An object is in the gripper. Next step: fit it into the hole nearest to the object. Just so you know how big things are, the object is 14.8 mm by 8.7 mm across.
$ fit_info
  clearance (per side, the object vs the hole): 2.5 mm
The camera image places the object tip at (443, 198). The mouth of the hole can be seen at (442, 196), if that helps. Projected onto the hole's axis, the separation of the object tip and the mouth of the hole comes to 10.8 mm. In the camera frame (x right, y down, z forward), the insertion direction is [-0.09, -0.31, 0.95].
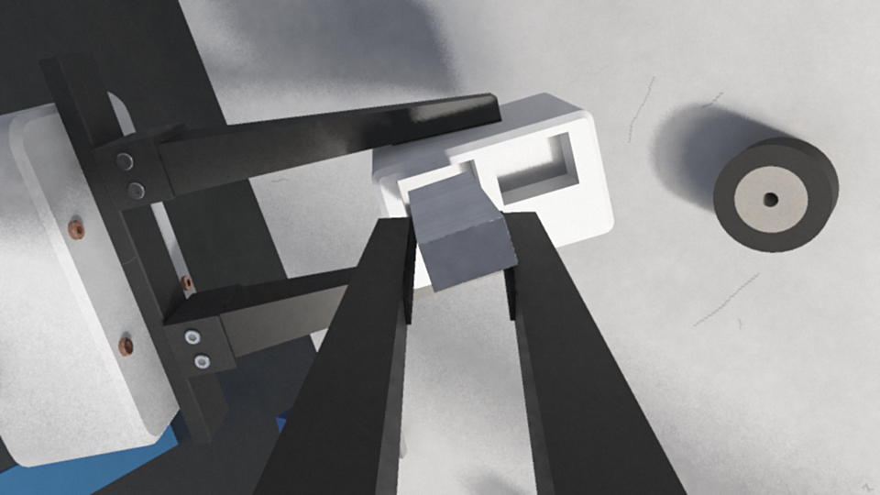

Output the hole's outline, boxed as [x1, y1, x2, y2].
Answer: [395, 158, 487, 233]
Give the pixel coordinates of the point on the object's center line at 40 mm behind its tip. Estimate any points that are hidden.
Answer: (463, 242)
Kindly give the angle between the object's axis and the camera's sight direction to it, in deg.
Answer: 12°
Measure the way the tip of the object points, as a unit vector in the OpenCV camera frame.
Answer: [-0.08, -0.26, 0.96]
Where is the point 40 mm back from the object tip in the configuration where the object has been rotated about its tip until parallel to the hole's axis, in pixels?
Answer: (464, 254)
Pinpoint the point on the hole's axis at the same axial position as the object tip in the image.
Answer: (446, 207)
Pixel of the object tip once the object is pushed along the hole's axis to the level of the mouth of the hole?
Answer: (439, 187)
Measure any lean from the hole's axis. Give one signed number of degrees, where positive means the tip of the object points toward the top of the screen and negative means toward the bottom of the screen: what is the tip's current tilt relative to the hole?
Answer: -3
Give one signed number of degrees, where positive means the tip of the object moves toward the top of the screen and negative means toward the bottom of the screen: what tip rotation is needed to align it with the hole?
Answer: 3
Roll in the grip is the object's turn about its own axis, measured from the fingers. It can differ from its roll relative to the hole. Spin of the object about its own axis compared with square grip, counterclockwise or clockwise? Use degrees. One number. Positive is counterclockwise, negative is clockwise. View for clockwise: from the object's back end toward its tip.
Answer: 15
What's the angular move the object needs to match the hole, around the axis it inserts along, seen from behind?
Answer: 2 degrees clockwise
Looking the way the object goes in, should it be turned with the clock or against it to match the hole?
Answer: With it
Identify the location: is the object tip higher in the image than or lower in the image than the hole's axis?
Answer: higher
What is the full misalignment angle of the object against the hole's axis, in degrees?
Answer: 3°
